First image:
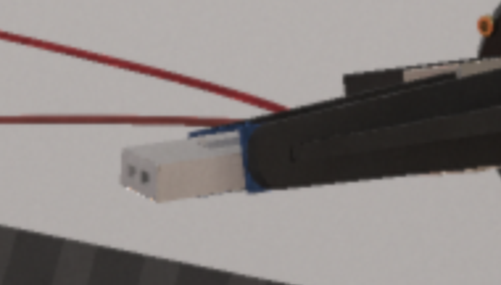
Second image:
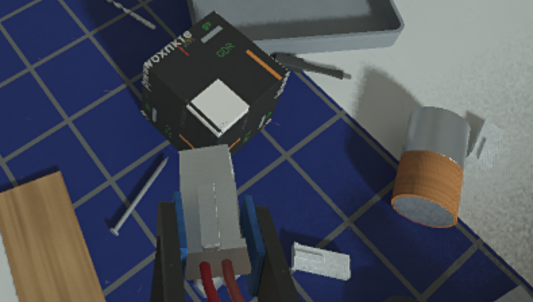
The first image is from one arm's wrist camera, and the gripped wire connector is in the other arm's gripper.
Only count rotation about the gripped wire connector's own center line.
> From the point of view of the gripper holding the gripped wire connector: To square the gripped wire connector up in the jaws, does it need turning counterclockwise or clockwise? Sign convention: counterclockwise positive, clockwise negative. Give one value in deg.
-17.3
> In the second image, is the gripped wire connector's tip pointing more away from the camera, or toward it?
Away
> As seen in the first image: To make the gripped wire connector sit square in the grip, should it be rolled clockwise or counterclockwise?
Counterclockwise
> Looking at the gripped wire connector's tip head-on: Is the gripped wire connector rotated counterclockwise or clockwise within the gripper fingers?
Clockwise
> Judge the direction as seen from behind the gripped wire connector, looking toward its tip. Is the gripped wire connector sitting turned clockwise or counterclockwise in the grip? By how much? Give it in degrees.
17.3 degrees counterclockwise
